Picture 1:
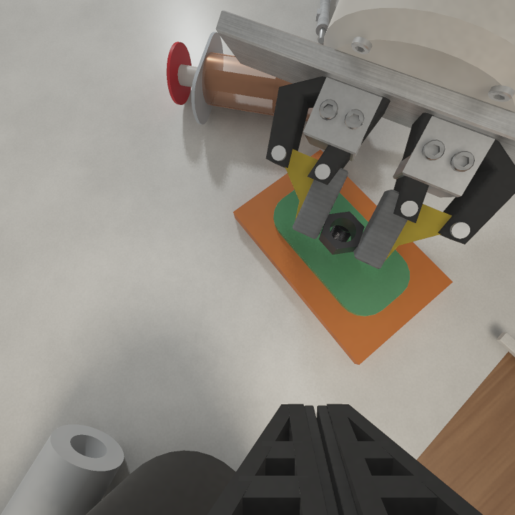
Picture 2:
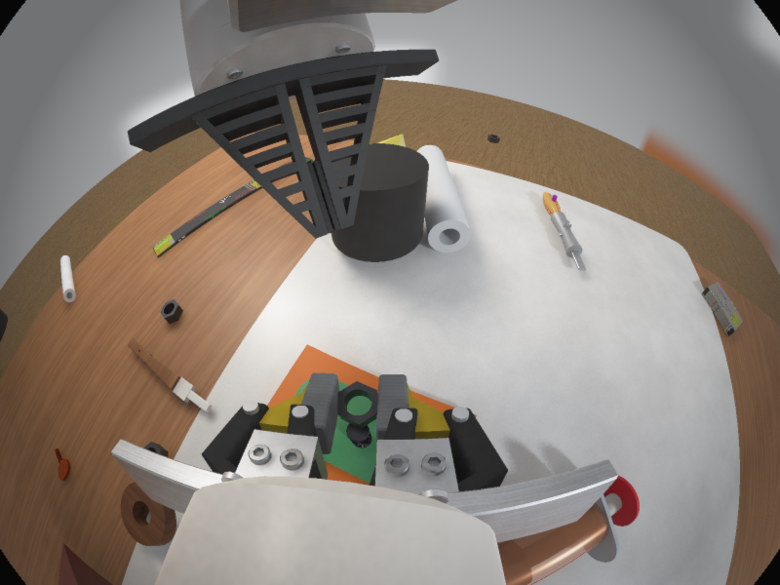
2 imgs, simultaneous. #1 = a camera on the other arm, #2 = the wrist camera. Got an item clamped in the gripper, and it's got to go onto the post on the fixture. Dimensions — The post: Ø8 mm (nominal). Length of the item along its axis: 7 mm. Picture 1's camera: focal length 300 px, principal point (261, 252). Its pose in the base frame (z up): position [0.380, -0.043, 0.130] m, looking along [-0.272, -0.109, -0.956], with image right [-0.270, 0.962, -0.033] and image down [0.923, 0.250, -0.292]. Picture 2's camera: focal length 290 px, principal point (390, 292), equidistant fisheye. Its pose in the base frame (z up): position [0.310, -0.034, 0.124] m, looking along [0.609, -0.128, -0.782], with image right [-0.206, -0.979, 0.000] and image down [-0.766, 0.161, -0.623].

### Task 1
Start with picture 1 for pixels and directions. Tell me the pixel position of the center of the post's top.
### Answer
(347, 221)
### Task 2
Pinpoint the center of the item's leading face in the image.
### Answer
(338, 236)
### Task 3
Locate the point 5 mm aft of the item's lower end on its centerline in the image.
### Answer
(341, 231)
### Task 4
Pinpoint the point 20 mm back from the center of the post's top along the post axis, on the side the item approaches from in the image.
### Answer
(363, 196)
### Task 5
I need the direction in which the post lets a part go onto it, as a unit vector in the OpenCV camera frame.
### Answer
[0.03, 0.29, 0.96]
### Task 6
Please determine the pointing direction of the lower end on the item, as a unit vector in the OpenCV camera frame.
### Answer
[0.02, 0.29, 0.96]
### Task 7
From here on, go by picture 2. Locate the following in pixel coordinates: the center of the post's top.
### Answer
(357, 430)
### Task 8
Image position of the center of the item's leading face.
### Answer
(360, 407)
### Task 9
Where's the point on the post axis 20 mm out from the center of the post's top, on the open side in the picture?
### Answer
(350, 416)
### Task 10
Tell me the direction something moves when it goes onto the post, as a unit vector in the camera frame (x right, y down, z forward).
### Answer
[0.00, 0.62, 0.78]
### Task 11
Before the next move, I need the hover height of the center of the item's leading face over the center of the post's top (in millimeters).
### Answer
1.8 mm
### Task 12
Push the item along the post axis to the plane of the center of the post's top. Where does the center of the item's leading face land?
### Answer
(360, 409)
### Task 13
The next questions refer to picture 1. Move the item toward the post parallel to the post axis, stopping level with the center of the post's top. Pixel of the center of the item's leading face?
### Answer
(337, 238)
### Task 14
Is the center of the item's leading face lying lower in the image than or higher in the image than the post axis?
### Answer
lower
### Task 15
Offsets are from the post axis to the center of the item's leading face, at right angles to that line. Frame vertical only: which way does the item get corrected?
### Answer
Toward the top
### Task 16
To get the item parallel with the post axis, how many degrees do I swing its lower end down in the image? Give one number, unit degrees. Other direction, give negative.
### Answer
0.0
